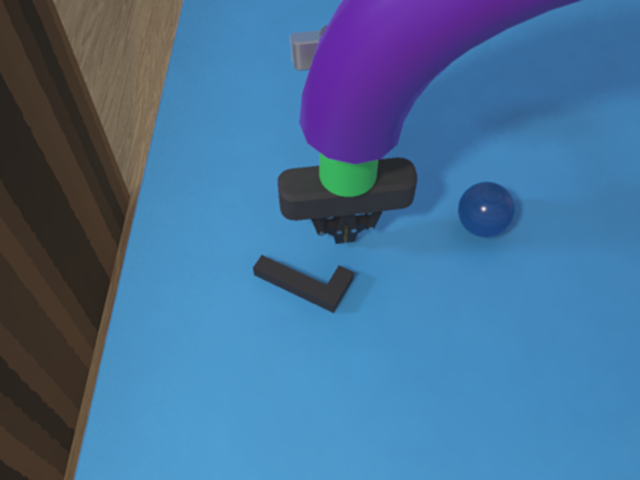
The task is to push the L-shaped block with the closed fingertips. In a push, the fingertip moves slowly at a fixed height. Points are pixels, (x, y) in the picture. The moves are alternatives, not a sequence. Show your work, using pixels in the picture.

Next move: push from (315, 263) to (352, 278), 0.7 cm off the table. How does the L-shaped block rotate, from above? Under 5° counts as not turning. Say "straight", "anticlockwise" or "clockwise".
Center of mass: (306, 283)
Looking along the push, its line passes 2.0 cm left of the center of mass.
Pushing on the left turns it clockwise.
Answer: clockwise

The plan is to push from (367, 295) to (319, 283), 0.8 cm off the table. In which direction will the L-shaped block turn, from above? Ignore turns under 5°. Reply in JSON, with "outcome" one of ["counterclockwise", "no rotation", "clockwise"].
Center of mass: (306, 283)
Looking along the push, its line passes 0.1 cm right of the center of mass.
That leaves almost no lever to turn it.
Answer: {"outcome": "no rotation"}
